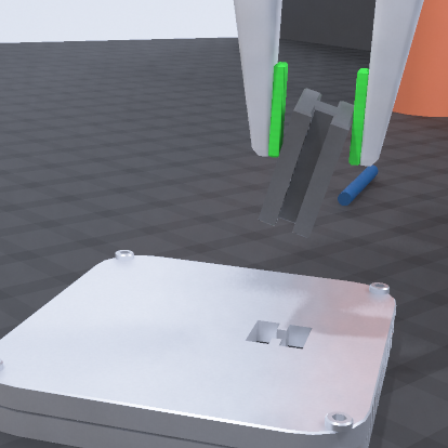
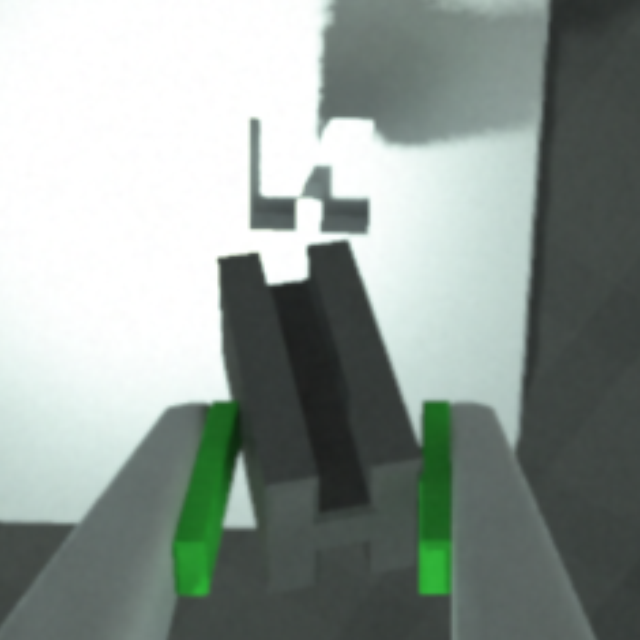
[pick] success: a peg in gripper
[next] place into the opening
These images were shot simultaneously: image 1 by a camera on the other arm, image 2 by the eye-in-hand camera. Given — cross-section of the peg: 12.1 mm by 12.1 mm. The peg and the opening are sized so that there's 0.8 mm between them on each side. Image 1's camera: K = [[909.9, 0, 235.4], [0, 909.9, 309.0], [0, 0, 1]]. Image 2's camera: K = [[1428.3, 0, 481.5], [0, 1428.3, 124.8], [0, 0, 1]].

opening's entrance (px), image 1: (279, 334)
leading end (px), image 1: (288, 217)
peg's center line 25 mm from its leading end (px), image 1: (321, 121)
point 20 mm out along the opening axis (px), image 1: (285, 254)
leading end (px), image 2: (283, 294)
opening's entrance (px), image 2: (309, 176)
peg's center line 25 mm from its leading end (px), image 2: (337, 497)
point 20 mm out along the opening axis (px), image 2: (292, 250)
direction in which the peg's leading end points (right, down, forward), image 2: [-0.28, -0.55, 0.79]
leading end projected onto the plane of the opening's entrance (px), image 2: (309, 180)
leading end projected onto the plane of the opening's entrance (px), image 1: (279, 334)
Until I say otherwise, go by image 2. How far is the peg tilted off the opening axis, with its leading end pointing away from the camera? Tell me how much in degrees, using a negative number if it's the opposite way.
-11
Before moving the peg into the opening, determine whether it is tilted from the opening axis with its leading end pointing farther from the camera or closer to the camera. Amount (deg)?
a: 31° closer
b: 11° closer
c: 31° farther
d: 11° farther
b
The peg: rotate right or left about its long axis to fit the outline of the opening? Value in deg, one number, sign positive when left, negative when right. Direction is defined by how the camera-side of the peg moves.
-2
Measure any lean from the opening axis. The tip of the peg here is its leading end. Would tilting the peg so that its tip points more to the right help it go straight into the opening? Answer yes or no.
yes
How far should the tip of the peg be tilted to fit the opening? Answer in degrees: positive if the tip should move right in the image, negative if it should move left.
+18°
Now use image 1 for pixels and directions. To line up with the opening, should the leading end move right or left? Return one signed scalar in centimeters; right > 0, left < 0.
0.00
